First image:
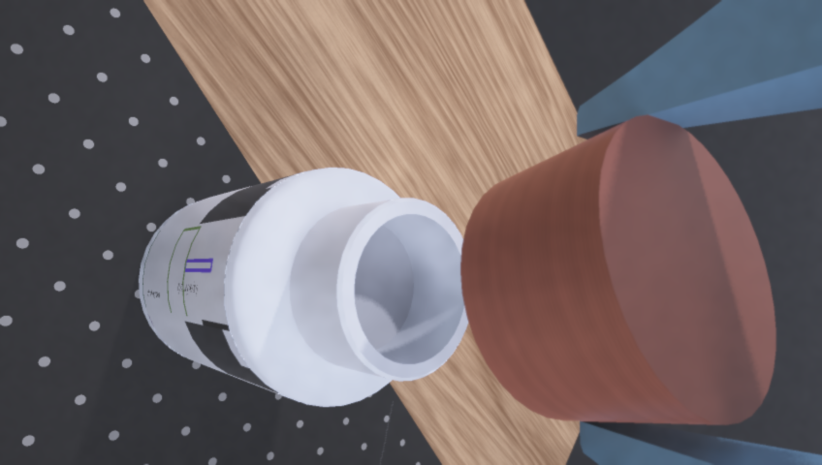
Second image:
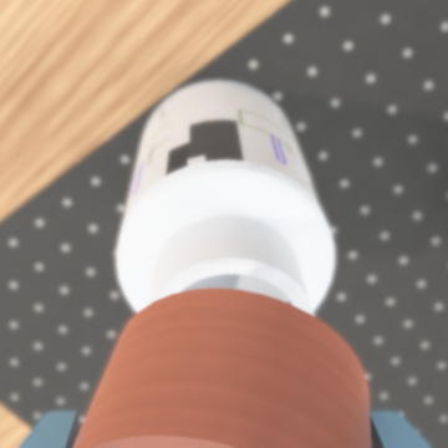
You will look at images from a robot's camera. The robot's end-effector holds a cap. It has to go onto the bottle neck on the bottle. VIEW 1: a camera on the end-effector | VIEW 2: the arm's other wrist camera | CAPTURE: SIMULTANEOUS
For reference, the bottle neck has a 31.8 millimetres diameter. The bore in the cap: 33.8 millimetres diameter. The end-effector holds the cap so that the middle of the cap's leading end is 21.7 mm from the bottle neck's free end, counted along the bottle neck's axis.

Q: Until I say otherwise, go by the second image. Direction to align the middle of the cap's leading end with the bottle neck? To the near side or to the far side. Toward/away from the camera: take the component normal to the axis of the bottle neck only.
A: Far side
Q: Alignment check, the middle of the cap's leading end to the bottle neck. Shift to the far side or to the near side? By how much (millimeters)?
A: Far side, 9.0 mm
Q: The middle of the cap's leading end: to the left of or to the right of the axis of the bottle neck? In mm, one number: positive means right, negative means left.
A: 0.6
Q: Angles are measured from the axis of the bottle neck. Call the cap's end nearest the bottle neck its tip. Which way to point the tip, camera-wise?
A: Away from the camera.
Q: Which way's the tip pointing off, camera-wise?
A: Toward the camera.
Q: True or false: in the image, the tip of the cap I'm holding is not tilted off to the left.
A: True
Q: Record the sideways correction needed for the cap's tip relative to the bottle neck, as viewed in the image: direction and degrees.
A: Left, 12°
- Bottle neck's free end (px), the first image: (415, 288)
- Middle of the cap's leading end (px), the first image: (552, 291)
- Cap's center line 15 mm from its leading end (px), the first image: (642, 271)
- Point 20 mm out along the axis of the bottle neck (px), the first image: (507, 292)
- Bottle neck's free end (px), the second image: (230, 330)
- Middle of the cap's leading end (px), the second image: (237, 382)
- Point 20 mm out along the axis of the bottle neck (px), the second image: (236, 417)
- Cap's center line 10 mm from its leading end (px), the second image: (226, 444)
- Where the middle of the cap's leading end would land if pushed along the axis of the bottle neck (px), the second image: (230, 291)
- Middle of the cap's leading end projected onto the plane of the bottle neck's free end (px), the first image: (451, 287)
